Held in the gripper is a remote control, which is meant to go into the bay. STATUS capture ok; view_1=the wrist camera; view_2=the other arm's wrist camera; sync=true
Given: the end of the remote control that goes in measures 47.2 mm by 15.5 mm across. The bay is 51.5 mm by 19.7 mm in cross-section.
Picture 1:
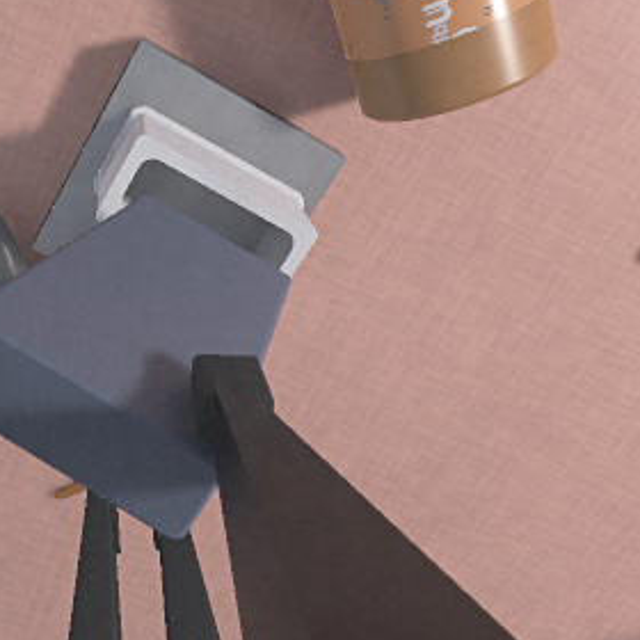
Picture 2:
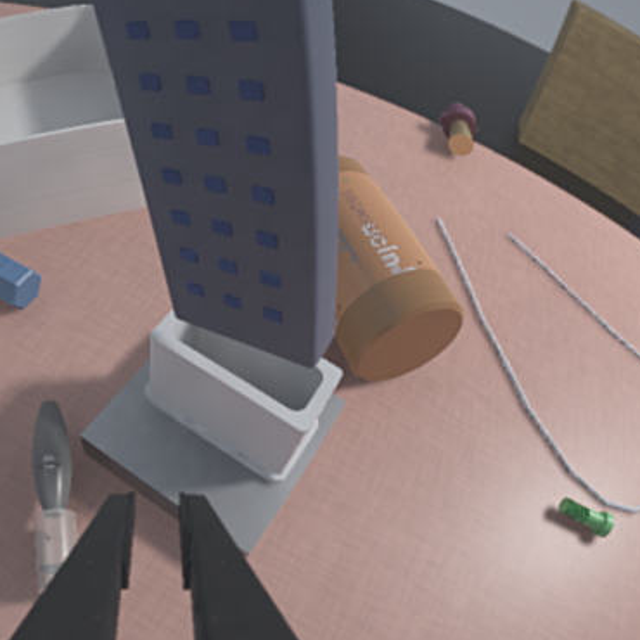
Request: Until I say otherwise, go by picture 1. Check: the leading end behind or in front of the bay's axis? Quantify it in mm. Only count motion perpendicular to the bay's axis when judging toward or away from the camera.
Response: Behind, 3.2 mm
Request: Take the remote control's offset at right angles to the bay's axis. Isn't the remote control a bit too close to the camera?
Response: No
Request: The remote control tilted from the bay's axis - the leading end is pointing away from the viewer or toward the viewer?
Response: Away
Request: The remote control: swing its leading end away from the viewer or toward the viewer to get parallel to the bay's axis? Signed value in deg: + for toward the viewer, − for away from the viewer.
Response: 9.3
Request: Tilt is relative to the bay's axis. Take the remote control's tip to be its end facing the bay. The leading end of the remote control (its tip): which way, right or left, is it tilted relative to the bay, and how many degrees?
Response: Right, 11.4°
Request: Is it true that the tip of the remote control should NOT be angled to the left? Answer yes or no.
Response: no
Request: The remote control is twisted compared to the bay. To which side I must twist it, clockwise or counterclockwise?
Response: Clockwise
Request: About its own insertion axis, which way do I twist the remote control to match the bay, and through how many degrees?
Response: Clockwise, through 1.8 degrees.
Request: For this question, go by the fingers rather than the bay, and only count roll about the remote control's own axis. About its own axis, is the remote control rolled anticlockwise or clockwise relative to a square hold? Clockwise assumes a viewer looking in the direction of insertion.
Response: Clockwise
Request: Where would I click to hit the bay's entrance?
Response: (206, 225)
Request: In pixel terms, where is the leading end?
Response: (205, 258)
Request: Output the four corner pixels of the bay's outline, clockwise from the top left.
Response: (146, 152), (300, 238), (263, 294), (113, 213)
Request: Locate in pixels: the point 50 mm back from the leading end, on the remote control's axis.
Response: (169, 302)
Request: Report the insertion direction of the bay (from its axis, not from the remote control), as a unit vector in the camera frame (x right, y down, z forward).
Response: [0.04, -0.43, 0.90]
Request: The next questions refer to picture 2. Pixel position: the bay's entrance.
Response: (247, 353)
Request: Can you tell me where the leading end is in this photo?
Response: (251, 326)
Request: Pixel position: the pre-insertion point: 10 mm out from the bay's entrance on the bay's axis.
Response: (252, 335)
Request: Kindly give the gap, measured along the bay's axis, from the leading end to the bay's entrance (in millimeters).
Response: 19.3 mm
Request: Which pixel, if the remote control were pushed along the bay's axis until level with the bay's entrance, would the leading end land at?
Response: (242, 362)
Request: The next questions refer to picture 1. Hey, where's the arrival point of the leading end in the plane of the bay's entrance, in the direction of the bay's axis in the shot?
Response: (200, 238)
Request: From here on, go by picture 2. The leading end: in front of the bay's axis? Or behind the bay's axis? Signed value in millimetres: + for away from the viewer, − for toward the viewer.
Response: -4.0
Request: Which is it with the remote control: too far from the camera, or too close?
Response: Too close to the camera, 4.0 mm.
